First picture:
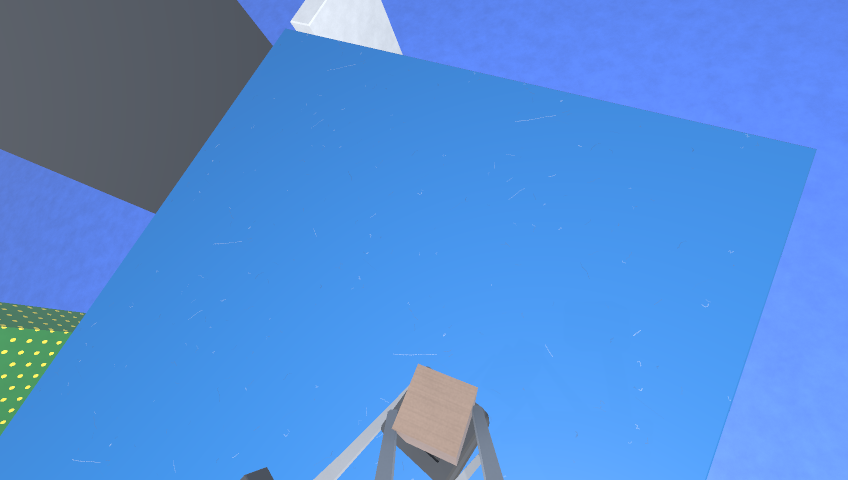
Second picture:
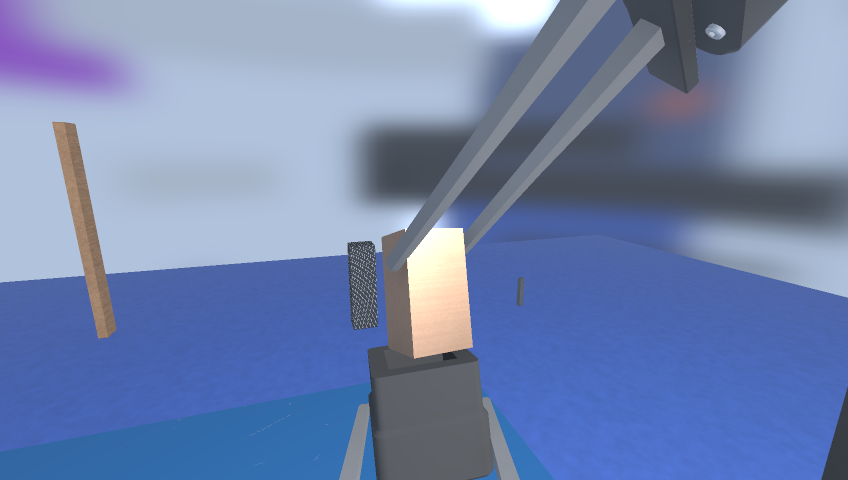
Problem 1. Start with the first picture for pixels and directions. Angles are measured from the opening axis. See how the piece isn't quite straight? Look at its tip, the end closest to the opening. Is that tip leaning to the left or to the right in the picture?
Left
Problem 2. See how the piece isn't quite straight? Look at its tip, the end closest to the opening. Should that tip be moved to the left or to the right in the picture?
Right
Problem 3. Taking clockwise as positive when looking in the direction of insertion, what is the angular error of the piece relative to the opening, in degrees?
-16°
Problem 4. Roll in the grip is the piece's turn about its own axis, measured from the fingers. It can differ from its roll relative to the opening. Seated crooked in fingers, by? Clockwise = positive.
+25°
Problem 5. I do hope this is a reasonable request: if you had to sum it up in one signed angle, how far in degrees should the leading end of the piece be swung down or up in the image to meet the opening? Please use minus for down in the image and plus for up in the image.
+2°
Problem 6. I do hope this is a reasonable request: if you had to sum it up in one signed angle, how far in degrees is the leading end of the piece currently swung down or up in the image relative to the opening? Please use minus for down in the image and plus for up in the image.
-2°
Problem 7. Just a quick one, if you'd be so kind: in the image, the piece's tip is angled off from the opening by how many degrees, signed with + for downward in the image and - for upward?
+2°
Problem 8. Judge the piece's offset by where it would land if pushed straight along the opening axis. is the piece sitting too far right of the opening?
yes
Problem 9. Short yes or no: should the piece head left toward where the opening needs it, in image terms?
Yes
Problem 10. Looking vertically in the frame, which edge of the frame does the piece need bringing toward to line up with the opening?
The top edge
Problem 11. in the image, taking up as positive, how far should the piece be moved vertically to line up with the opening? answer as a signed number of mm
+2.5 mm
